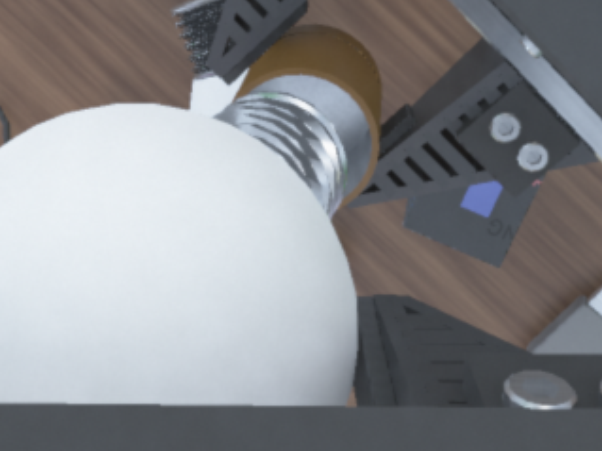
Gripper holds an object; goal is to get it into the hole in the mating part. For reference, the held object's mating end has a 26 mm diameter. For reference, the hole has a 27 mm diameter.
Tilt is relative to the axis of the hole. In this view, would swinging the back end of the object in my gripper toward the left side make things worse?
Yes
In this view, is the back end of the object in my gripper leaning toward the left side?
Yes
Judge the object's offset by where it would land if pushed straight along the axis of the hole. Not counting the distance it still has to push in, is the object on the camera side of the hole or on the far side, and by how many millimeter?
On the camera side, 2.6 mm.
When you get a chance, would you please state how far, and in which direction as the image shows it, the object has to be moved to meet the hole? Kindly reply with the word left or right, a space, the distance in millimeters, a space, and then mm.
right 2.9 mm
